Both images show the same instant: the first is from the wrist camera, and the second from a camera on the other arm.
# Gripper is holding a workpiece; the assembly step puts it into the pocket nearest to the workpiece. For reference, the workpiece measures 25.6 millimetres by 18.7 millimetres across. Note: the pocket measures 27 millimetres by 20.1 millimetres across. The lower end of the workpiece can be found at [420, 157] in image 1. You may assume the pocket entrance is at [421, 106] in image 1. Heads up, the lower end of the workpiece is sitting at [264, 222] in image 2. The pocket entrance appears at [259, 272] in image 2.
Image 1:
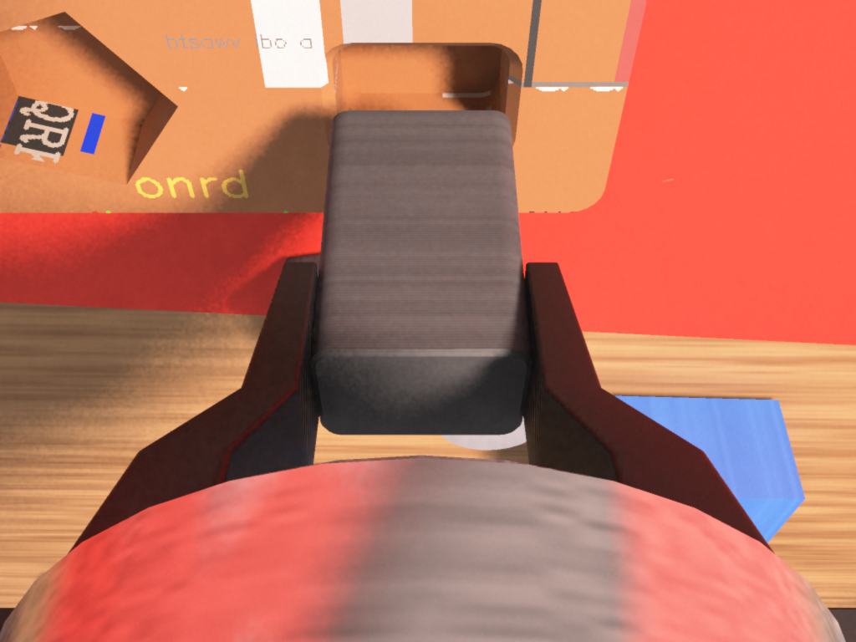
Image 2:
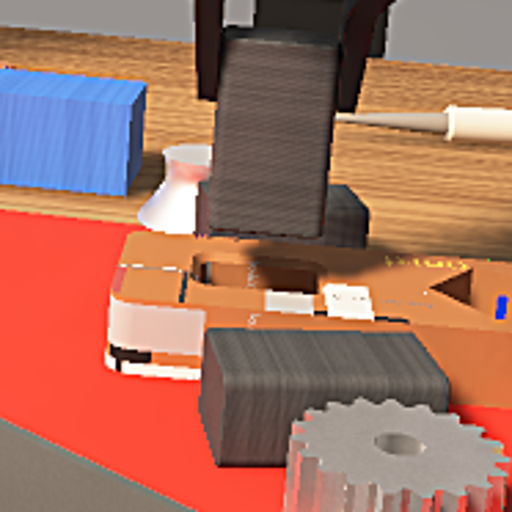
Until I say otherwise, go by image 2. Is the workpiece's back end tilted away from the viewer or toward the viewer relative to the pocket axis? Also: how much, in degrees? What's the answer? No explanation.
0°
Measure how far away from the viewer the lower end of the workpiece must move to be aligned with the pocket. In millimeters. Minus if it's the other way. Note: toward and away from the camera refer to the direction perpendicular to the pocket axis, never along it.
0.3
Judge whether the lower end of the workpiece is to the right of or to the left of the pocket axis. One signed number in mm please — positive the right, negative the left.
0.0
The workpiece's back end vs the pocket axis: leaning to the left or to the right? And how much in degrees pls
0°
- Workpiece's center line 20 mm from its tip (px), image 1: [421, 258]
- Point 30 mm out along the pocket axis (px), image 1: [421, 251]
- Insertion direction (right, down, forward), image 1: [0.00, -0.80, 0.60]
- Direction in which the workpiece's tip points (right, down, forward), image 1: [0.00, -0.80, 0.60]
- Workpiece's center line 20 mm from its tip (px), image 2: [272, 135]
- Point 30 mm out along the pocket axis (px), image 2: [271, 142]
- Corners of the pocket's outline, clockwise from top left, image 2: [201, 253], [317, 263], [321, 292], [197, 281]
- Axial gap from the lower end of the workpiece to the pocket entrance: 11.7 mm
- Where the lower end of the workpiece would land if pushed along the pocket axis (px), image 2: [259, 272]
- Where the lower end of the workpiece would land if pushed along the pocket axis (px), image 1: [420, 105]
